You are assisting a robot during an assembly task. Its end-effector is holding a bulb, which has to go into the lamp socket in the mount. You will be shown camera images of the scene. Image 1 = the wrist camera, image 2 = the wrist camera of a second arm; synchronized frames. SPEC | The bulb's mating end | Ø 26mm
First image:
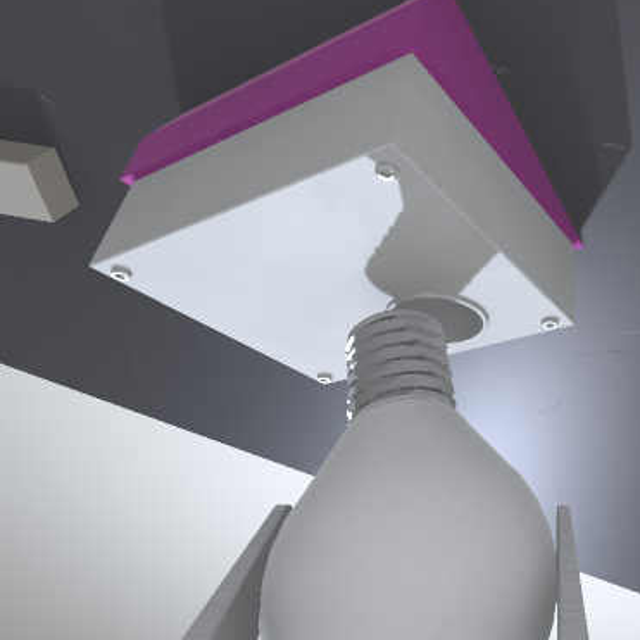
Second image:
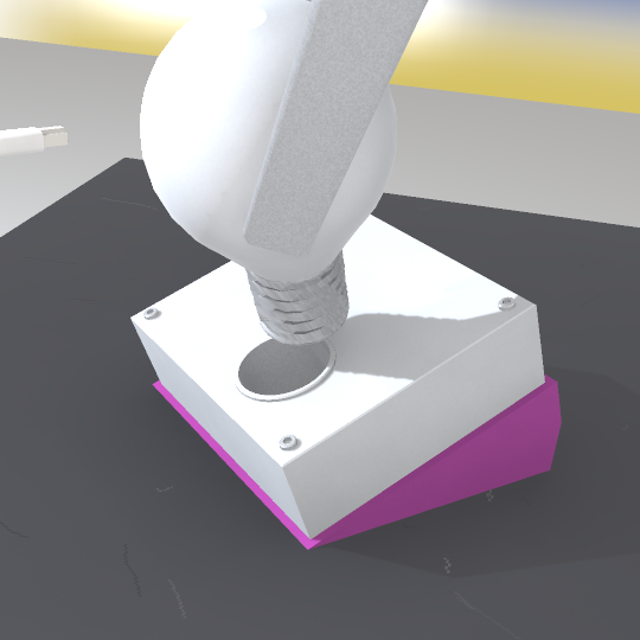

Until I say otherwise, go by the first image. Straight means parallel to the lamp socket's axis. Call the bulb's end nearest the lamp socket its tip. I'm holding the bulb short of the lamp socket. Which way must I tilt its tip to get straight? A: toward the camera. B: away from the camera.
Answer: A
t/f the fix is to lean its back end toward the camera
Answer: false
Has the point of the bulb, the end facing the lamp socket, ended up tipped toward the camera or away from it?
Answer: Away from it
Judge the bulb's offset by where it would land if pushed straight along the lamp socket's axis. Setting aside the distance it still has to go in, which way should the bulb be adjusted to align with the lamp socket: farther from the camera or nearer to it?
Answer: Farther
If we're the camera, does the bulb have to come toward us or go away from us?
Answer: away from us
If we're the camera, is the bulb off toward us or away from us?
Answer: toward us
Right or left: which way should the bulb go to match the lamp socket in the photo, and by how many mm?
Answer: Right, 10.1 mm
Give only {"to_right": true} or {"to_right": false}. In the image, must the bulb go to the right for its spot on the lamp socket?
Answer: {"to_right": true}
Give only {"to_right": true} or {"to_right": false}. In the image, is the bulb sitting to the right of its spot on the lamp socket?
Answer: {"to_right": false}
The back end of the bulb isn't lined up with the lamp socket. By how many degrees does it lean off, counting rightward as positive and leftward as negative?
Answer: +11.7°
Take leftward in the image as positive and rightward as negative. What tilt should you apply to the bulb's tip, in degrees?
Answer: -11.7°
